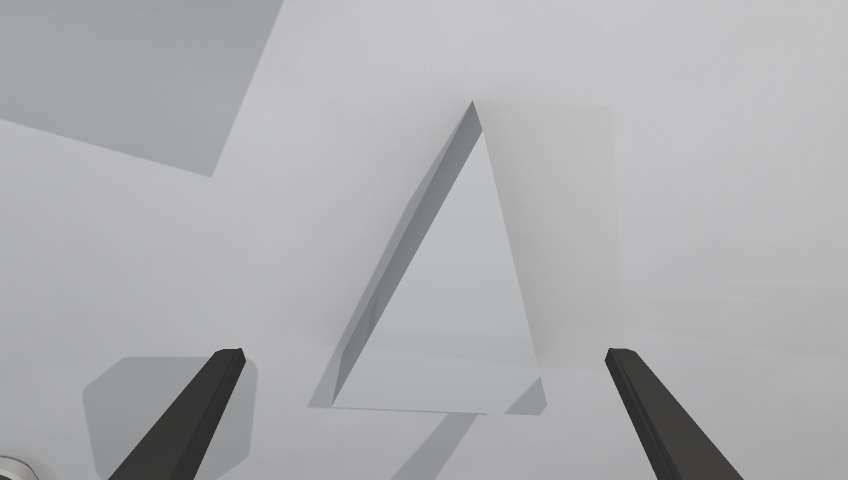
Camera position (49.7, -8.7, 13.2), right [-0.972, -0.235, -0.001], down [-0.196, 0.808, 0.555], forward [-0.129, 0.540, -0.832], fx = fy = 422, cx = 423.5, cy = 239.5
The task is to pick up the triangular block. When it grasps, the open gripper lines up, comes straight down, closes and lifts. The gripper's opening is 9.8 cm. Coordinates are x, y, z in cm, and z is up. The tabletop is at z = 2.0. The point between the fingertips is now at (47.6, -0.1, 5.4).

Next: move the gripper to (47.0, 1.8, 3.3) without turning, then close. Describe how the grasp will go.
It's held firmly, and lifts cleanly.

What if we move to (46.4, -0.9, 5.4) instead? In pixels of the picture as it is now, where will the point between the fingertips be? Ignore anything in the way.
(477, 339)

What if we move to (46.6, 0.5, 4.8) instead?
(452, 358)
